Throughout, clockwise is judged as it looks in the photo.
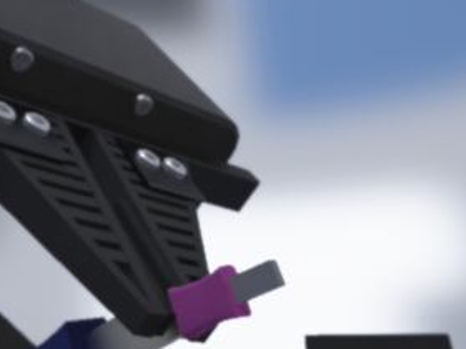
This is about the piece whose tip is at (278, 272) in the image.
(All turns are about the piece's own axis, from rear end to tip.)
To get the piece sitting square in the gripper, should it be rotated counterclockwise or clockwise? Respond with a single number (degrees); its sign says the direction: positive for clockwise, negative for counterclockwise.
+10.7
